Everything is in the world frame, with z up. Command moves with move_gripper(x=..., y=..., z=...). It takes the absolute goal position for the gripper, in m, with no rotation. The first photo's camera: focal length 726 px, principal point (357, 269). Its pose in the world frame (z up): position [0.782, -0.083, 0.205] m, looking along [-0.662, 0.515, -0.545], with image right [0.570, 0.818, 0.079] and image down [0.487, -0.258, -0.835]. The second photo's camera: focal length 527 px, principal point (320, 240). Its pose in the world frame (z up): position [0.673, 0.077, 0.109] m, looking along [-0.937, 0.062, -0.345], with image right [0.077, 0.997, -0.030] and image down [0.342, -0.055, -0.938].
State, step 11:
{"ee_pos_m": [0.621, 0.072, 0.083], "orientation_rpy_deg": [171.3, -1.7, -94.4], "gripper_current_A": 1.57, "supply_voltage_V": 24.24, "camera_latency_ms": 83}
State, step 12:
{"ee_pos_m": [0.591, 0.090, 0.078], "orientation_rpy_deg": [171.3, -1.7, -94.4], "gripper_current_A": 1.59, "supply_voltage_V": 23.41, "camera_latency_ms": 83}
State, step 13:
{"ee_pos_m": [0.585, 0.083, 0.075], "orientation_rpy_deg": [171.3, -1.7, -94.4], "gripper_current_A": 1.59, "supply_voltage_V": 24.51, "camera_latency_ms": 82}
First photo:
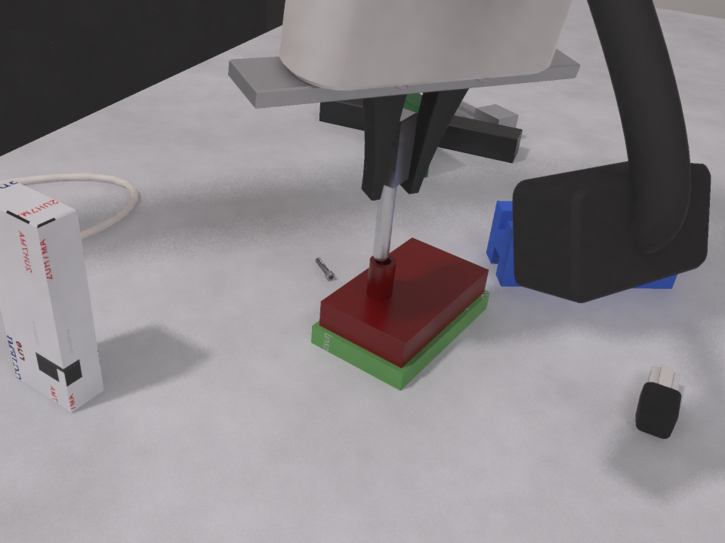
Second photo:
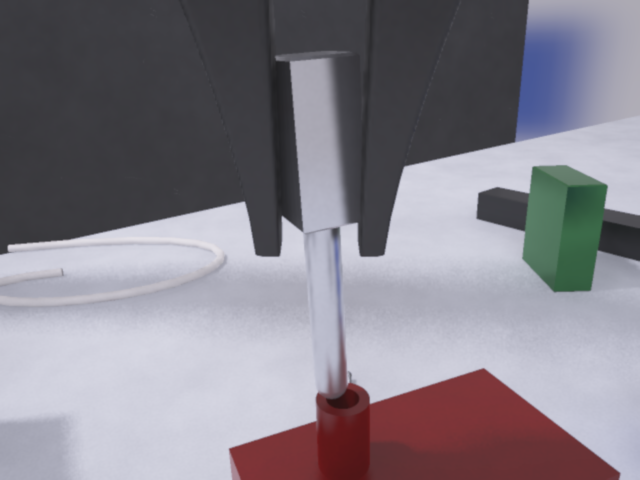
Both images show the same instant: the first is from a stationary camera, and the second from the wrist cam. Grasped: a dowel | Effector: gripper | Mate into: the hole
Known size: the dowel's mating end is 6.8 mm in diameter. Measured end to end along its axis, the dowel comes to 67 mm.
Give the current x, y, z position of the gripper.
[0.585, 0.083, 0.075]

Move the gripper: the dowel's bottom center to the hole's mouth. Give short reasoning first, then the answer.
Now at [0.585, 0.083, 0.075]
Move by [-0.001, 0.002, -0.002]
x: 0.585 - 0.001 = 0.584
y: 0.083 + 0.002 = 0.085
z: 0.075 - 0.002 = 0.073
Answer: move_gripper(x=0.584, y=0.085, z=0.073)
